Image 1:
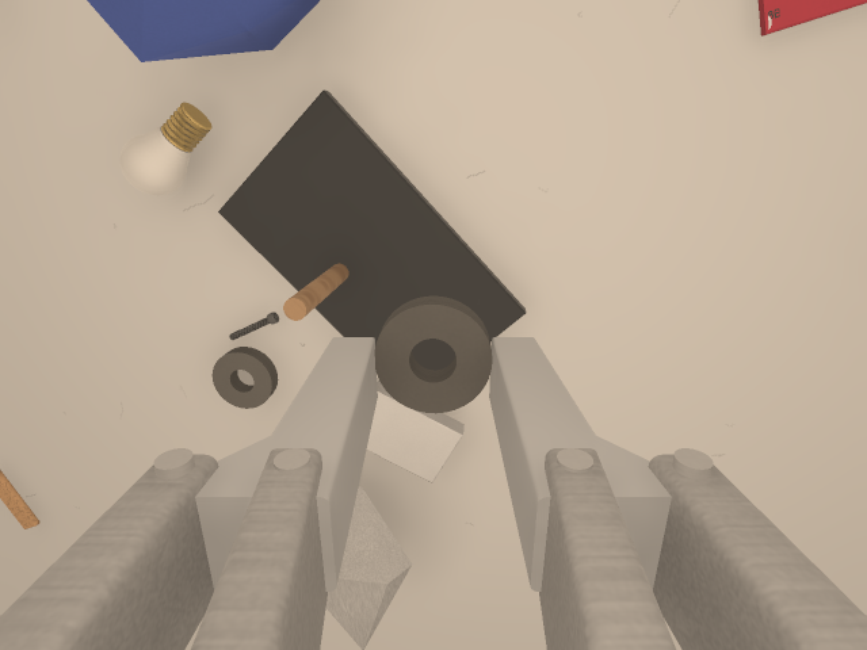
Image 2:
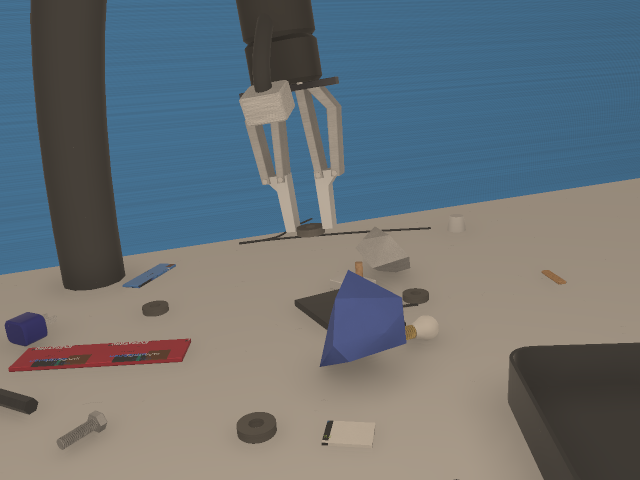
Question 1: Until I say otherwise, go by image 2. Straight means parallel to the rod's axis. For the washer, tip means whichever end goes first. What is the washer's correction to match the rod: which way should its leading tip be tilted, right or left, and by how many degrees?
Left, 3 degrees
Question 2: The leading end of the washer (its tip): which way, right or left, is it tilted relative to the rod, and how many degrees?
Right, 3°
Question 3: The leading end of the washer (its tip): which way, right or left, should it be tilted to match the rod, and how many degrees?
Left, 3°
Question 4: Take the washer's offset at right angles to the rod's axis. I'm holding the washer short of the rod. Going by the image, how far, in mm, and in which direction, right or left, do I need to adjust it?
42.3 mm, right
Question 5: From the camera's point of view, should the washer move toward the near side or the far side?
Toward the near side.
